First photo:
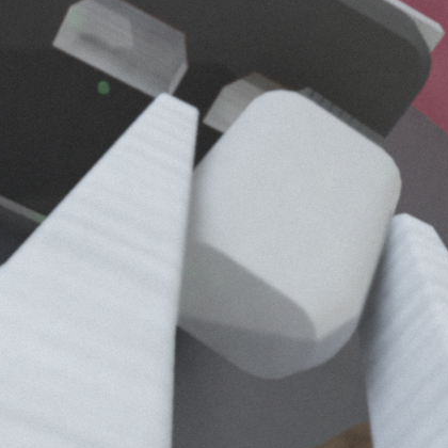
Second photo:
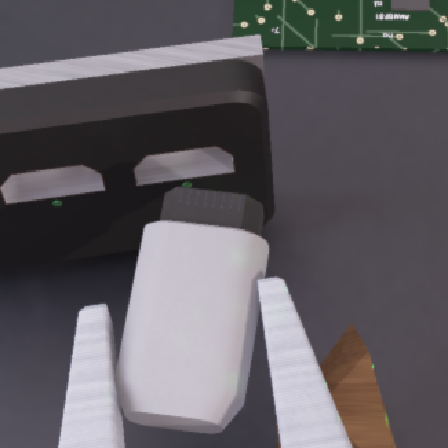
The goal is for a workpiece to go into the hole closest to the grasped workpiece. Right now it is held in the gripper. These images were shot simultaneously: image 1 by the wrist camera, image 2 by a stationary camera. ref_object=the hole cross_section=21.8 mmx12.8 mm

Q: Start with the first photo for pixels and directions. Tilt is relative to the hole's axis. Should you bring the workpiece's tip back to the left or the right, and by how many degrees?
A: The left, 17°

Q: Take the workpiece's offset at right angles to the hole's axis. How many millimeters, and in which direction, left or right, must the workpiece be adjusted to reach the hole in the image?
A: 8.5 mm, left

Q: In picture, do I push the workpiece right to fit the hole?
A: No

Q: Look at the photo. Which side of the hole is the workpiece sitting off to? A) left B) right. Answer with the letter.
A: B

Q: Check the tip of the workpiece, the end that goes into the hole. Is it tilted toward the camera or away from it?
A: Away from it

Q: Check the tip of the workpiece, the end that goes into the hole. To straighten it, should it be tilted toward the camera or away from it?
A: Toward the camera

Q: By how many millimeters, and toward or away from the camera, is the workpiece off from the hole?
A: 1.7 mm toward the camera.

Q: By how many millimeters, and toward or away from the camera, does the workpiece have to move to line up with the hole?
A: 1.7 mm away from the camera.
